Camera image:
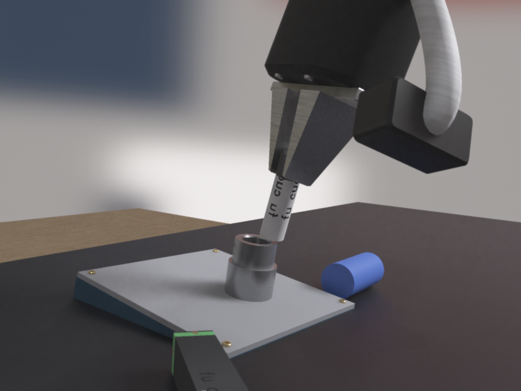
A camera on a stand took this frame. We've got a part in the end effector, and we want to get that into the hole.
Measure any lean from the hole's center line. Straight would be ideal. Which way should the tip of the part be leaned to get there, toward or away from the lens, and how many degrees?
Toward the lens, 7.2°
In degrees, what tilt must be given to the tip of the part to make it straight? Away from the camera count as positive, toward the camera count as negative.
-7.2°
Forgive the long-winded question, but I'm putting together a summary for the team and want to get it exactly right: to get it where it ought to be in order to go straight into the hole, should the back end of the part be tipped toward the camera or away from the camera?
Away
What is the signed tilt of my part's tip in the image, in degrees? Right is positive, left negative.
-6.3°
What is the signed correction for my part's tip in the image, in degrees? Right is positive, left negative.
6.3°
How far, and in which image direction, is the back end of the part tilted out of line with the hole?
6.3° to the right
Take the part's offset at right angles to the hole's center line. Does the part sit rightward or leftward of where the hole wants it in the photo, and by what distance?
Rightward, 8.3 mm
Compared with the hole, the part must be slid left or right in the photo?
Left
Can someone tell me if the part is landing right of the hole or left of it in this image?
It's landing right of it.
